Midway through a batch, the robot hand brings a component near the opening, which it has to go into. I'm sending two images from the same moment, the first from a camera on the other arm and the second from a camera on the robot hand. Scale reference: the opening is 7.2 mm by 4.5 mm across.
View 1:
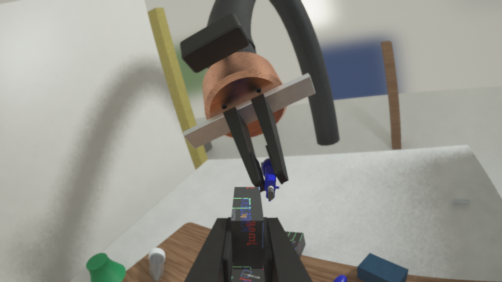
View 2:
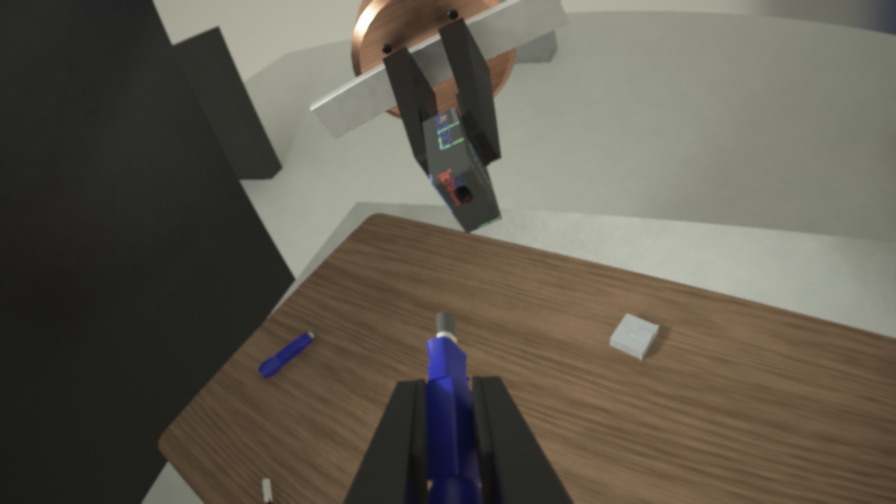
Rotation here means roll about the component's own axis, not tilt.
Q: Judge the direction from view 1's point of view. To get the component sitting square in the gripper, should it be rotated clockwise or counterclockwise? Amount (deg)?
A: counterclockwise, 27°
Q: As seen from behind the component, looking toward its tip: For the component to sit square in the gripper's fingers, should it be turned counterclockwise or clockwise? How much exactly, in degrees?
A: clockwise, 27°
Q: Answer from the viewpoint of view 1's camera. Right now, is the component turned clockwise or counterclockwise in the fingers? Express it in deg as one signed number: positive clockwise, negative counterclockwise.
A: 27
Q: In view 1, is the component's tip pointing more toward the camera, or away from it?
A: toward
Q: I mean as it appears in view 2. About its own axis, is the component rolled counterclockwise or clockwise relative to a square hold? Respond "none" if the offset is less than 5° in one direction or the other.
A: counterclockwise
